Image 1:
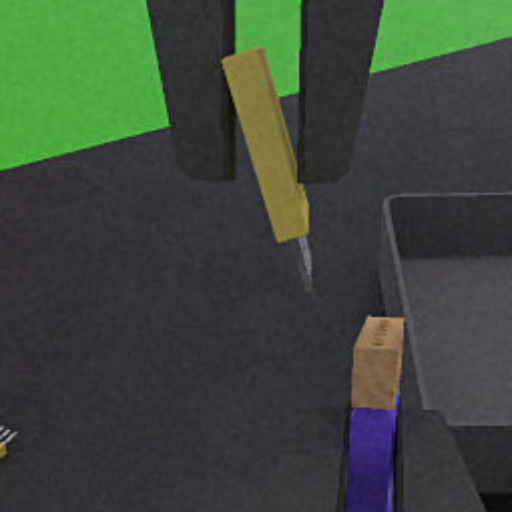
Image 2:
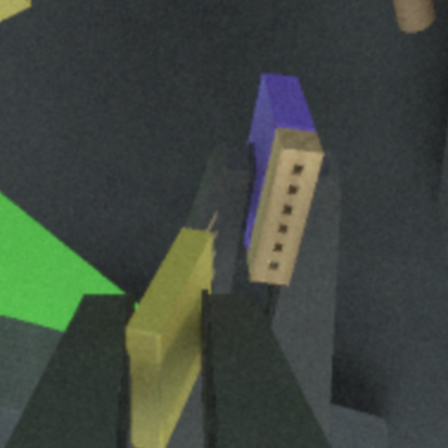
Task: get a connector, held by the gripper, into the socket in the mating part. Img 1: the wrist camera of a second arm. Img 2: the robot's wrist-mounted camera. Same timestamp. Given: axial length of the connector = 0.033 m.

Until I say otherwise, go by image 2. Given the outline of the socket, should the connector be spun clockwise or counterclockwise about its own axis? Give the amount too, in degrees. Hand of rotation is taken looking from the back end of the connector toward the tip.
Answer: clockwise, 8 degrees
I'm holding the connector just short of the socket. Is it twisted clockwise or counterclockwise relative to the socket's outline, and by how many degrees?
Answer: Counterclockwise, 8 degrees.
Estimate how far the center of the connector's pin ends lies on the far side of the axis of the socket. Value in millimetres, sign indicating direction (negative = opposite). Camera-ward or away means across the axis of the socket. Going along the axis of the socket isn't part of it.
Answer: 0
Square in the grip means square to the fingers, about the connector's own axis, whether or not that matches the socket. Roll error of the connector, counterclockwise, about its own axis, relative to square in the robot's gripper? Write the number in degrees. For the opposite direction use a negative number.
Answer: +1
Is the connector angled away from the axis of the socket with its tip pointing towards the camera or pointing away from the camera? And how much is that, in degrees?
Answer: towards, 4 degrees
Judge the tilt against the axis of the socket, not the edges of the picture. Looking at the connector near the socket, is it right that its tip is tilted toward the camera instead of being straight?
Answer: Yes
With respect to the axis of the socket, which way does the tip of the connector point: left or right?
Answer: right
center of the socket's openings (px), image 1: (381, 331)
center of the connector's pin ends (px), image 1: (309, 274)
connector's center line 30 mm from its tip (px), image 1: (249, 71)
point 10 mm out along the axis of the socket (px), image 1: (385, 269)
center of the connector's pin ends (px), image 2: (212, 259)
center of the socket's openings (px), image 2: (285, 219)
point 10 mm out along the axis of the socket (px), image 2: (291, 248)
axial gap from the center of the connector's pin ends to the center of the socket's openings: 9 mm
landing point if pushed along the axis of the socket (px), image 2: (210, 232)
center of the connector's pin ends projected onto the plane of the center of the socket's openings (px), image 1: (307, 333)
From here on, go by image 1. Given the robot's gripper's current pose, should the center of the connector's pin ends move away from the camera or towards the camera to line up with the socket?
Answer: away
